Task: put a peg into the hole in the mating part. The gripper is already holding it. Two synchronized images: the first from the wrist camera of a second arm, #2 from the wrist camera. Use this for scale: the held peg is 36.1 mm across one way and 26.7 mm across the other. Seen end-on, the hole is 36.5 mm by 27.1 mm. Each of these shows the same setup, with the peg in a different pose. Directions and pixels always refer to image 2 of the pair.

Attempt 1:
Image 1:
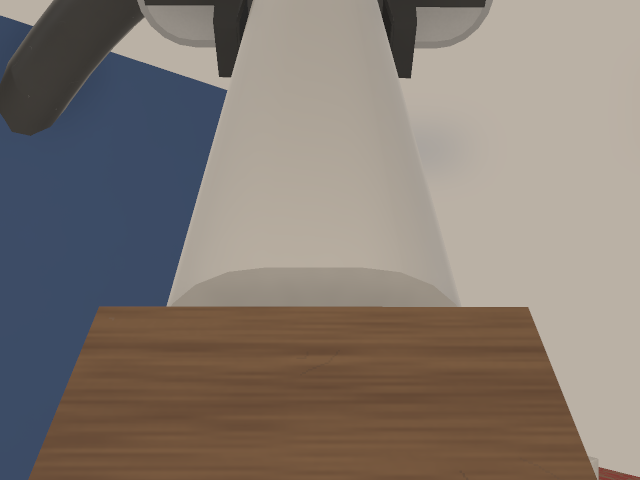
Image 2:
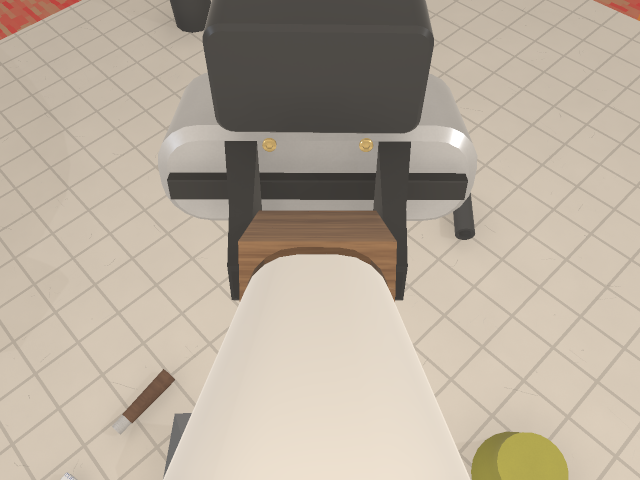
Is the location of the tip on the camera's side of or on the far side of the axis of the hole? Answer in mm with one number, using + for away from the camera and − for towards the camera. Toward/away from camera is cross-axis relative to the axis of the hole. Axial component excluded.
0
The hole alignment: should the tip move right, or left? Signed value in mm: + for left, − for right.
0
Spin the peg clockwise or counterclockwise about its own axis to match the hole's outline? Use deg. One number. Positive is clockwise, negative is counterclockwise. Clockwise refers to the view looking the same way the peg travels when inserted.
0
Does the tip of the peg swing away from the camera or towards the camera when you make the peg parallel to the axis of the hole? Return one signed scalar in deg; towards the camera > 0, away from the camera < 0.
0
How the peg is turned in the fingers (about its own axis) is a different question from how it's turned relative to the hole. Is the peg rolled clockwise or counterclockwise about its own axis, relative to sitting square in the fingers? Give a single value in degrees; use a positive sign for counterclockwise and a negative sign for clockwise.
0
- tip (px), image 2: (317, 308)
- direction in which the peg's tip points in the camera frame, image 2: [0.00, -0.20, 0.98]
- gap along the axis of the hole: 7 mm

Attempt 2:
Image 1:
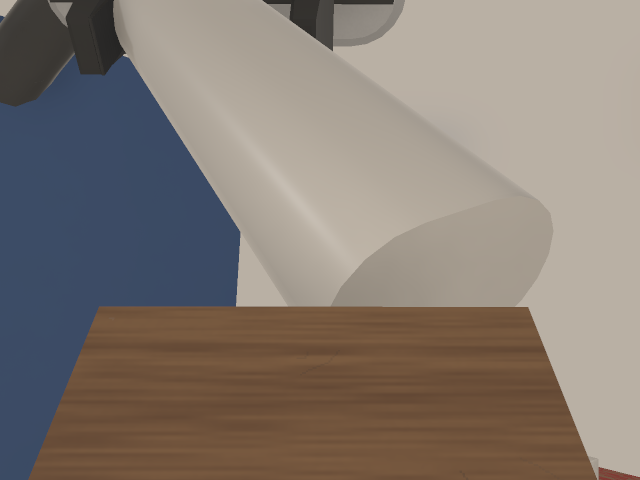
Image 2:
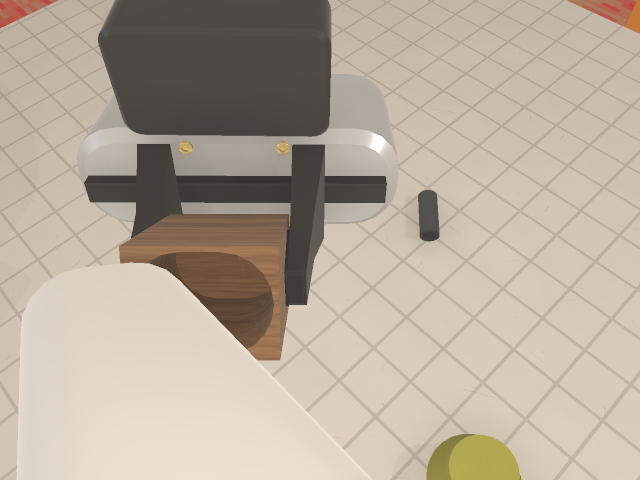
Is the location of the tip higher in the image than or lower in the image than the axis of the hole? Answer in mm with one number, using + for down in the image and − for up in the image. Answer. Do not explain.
-1
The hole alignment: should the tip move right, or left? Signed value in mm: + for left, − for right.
-17
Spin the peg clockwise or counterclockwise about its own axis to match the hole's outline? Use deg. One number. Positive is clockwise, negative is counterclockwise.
0
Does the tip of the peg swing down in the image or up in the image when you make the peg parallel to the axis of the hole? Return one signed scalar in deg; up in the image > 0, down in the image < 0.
0
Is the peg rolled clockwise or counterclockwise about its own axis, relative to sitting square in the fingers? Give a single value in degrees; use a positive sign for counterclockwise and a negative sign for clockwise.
0
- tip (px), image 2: (111, 322)
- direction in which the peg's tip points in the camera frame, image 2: [-0.45, -0.18, 0.87]
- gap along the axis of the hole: 16 mm
